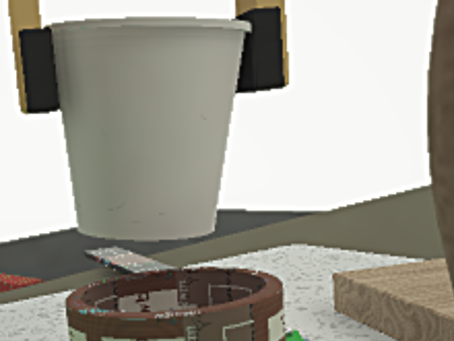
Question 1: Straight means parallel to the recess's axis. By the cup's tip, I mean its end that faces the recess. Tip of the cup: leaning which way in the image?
Left
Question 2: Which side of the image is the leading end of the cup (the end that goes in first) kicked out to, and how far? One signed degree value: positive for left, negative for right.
5°
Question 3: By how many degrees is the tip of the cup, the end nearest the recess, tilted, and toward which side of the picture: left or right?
5° to the left
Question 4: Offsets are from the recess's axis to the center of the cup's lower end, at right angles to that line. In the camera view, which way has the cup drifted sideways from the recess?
To the left
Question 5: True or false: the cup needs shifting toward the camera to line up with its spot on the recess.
True
